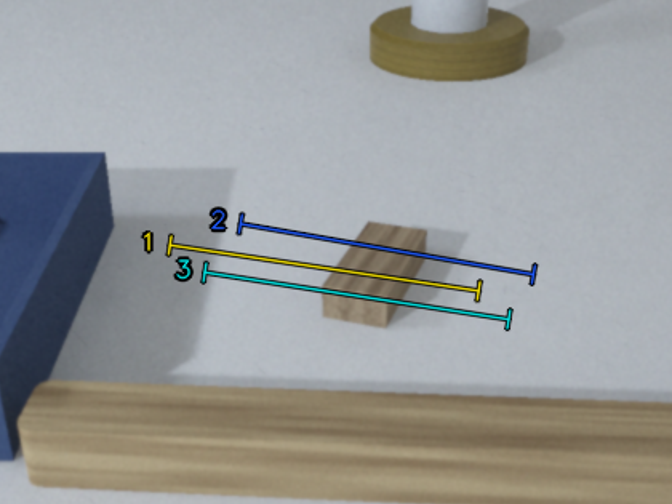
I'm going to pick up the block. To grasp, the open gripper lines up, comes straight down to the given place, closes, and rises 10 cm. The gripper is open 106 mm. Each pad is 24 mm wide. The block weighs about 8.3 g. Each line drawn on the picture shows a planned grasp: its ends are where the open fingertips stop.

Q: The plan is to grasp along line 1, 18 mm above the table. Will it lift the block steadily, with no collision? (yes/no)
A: no
